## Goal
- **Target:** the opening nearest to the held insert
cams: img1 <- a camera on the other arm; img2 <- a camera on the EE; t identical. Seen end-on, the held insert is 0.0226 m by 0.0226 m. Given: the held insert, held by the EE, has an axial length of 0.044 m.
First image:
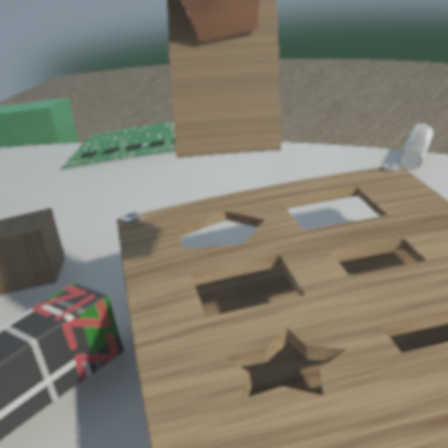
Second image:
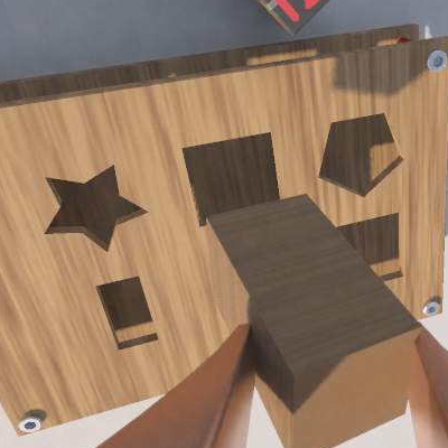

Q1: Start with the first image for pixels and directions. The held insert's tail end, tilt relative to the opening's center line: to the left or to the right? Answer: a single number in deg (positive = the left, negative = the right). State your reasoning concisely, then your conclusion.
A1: Tip at [224, 149]
20 mm back along its center line: [220, 64]
If it were straight, that would be at [213, 66]
The difference has a component of 7.6 px to the right
At about 4.54 px/mm, that's 7.6 / 4.54 = 1.7 mm
Its tail end leans asin(1.7 / 20) = 5° that way, so its tip points to the left
Answer: -5
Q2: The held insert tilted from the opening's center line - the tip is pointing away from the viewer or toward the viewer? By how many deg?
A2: toward, 10°
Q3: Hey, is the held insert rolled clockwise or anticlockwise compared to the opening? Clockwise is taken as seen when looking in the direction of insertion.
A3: clockwise
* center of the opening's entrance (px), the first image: [245, 283]
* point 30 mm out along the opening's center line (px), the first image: [229, 173]
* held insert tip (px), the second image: [259, 246]
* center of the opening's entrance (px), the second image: [235, 180]
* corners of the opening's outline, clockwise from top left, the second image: [181, 148], [272, 131], [283, 208], [199, 227]
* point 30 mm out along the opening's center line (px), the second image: [254, 233]
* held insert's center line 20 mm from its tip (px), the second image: [296, 303]
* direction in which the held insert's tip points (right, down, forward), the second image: [-0.47, -0.49, 0.73]
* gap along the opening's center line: 36.3 mm
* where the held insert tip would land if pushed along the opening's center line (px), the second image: [235, 179]
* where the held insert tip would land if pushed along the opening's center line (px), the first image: [244, 283]
